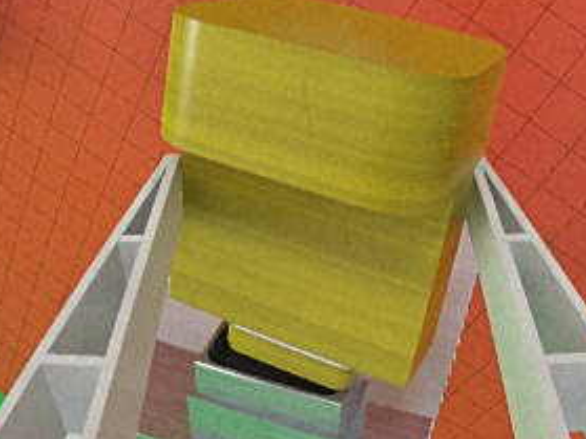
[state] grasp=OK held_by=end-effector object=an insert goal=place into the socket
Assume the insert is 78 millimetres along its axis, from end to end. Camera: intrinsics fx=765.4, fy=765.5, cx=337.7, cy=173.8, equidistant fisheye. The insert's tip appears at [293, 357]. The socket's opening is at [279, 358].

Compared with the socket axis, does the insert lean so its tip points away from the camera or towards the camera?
Towards

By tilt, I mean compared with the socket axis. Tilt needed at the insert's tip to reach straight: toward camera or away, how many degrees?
Away, 11°

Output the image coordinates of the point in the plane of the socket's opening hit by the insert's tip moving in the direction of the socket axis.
[293, 366]

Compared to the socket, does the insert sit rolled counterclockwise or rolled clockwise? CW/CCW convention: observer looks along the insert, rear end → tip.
Clockwise

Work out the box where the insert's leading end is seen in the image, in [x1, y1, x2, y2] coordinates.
[230, 328, 357, 389]

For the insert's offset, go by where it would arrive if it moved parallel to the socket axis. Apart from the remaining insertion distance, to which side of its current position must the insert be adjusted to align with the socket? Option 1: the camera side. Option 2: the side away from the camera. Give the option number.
2

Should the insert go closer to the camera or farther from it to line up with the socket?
Farther

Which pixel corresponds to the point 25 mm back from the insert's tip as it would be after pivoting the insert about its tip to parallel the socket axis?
[295, 276]

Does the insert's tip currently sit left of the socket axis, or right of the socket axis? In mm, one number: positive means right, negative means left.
3.4

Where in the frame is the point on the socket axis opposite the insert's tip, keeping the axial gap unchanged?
[279, 350]

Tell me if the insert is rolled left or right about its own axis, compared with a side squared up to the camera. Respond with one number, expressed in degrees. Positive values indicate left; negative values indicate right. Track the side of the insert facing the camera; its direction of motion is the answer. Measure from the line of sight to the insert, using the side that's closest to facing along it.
20

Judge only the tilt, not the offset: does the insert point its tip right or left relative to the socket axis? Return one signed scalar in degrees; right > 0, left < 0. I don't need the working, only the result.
-7

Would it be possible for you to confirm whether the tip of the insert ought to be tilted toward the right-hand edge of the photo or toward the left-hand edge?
It ought to be tilted toward the right-hand edge.

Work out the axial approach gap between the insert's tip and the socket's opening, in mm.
2.9

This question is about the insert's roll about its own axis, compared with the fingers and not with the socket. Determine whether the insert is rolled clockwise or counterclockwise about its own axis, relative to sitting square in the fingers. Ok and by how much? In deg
23 degrees clockwise

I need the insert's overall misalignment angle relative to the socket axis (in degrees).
13
